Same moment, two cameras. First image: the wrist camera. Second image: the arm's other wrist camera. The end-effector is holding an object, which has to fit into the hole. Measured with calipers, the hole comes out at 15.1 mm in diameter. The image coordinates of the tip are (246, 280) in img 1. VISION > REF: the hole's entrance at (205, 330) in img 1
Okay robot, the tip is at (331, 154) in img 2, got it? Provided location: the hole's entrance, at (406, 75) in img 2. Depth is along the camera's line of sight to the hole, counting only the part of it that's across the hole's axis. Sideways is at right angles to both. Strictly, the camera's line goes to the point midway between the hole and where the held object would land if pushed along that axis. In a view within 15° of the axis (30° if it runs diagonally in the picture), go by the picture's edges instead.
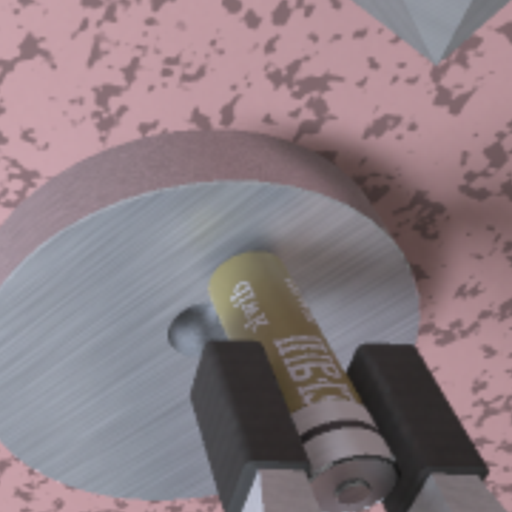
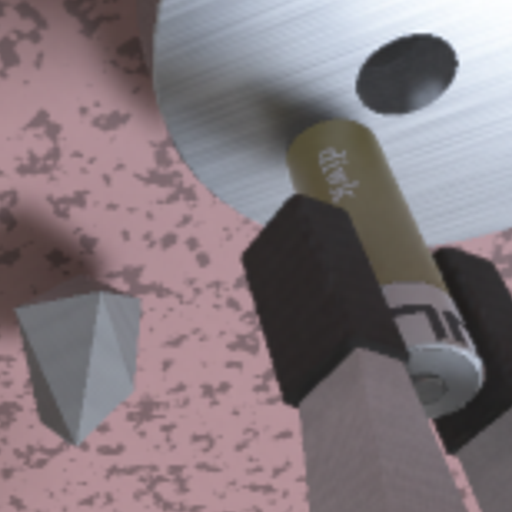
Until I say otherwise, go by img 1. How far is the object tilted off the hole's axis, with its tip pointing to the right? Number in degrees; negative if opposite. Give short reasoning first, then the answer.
Tip at (246, 280)
50 mm back along its center line: (350, 488)
If it were straight, that would be at (330, 487)
The difference has a component of 19.5 px to the right
At about 7.34 px/mm, that's 19.5 / 7.34 = 2.7 mm
Its rear end leans asin(2.7 / 50) = 3° that way, so its tip points to the left
Answer: -3

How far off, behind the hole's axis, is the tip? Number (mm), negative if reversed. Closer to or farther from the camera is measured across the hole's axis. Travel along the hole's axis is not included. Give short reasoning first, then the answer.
Img 1: tip at (246, 280), hole at (205, 330)
Img 2: tip at (331, 154), hole at (406, 75)
Let g be the gap along the axis, d the offset away from img 1's camera, and s the offset to the right in img 1
s ≈ 10.2 mm
In img 1 it looks -6.9 mm out along the axis: 0.69 g + 0.73 d - 0.03 s = -6.9
In img 2 it looks 5.5 mm out along the axis: 0.63 g - 0.65 d - 0.43 s = 5.5
Solving: g = 3.2 mm, d = -12.1 mm
Answer: -12.1

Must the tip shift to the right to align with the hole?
no

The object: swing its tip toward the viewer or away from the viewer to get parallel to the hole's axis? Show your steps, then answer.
Tip at (246, 280)
50 mm back along its center line: (350, 488)
If it were straight, that would be at (330, 487)
The difference has a component of 6.3 px away from the viewer
At about 4.08 px/mm, that's 6.3 / 4.08 = 1.5 mm
Its rear end leans asin(1.5 / 50) = 2° that way, so its tip points toward the viewer
Answer: away
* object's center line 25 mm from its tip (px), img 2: (371, 255)
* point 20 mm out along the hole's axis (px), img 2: (453, 152)
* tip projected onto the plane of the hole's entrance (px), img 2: (326, 143)
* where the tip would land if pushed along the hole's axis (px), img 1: (242, 270)
